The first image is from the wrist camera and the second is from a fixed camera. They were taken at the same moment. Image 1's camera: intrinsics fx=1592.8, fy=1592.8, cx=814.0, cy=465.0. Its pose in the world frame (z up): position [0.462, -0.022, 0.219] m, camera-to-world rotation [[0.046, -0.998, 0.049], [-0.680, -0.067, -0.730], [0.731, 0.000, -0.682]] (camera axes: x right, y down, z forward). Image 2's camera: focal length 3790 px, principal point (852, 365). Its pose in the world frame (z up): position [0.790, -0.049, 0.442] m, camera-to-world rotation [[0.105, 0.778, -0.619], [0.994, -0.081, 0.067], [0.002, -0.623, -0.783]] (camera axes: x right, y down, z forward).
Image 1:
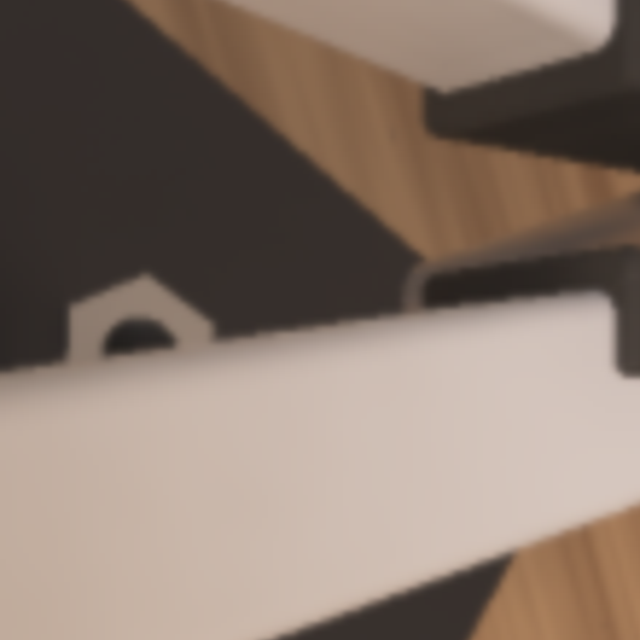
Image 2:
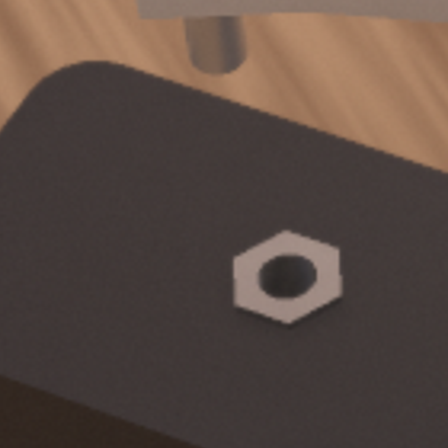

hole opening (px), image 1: (141, 357)
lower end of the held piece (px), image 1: (443, 304)
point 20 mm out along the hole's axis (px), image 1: (247, 346)
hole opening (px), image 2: (287, 276)
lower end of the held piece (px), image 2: (218, 51)
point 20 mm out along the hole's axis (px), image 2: (268, 172)
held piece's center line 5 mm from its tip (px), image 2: (214, 24)
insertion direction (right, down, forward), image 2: [0.00, 0.62, 0.78]
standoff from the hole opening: 44 mm
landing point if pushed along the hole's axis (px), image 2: (263, 292)
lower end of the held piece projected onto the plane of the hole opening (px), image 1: (174, 336)
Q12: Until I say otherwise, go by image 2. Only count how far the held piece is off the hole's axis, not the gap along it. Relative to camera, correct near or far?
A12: Far
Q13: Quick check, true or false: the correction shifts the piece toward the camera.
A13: False
